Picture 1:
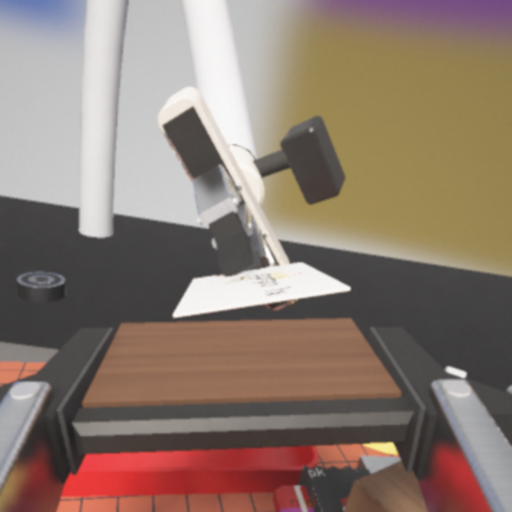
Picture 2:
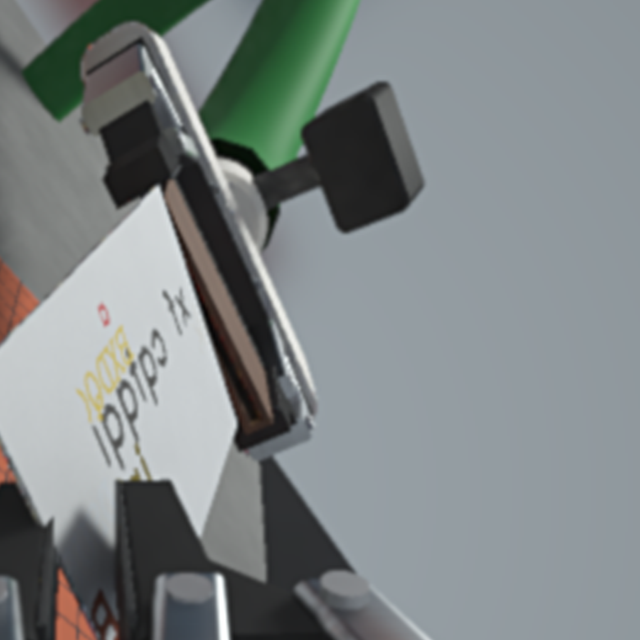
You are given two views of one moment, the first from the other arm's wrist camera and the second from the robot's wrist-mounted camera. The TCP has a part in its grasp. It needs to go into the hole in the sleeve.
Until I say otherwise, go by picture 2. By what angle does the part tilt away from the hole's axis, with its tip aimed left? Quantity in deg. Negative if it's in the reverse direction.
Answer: -10.5
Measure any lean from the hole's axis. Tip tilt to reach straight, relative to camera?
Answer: 4.6° away from the camera.
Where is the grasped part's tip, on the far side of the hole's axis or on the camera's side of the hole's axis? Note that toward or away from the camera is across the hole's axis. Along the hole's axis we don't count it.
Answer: Camera's side
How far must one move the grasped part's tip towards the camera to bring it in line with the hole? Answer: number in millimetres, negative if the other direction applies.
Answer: -7.8
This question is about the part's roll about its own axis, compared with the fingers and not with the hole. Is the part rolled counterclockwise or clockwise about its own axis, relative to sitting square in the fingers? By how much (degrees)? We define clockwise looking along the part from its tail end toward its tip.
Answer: 22.3° counterclockwise
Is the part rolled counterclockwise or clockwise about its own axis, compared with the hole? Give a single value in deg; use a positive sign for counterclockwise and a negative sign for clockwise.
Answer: -7.9
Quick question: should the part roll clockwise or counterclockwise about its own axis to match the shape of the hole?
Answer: Counterclockwise
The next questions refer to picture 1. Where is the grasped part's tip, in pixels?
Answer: (262, 302)
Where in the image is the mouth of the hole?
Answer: (238, 332)
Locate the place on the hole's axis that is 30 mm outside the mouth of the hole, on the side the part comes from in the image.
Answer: (234, 293)
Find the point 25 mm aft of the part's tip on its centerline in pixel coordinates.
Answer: (256, 290)
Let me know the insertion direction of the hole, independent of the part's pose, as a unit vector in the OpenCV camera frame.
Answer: [0.06, 0.43, -0.90]
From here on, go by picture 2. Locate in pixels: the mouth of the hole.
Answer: (208, 324)
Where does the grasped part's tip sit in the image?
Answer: (198, 313)
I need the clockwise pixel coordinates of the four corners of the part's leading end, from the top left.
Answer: (156, 193), (161, 192), (235, 417), (231, 418)
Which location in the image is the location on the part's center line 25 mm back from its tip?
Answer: (172, 363)
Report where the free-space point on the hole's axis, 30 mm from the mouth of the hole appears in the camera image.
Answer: (208, 370)
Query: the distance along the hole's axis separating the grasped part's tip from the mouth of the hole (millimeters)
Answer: 17.3
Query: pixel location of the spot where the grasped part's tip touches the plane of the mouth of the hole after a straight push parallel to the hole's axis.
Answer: (199, 291)
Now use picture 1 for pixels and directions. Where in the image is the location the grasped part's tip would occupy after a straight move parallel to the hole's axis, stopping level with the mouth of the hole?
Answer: (268, 326)
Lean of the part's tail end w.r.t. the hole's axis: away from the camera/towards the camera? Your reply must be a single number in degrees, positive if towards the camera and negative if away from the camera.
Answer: -11.4
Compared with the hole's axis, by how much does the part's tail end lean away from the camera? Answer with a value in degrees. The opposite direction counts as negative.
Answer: 11.4
